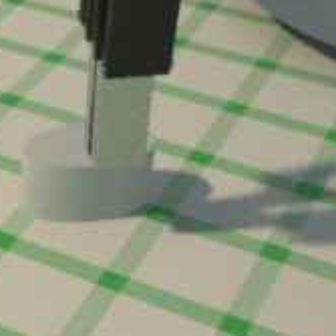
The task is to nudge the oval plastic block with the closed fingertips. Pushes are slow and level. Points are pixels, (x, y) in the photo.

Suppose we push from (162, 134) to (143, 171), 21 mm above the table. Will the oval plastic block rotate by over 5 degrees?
Yes
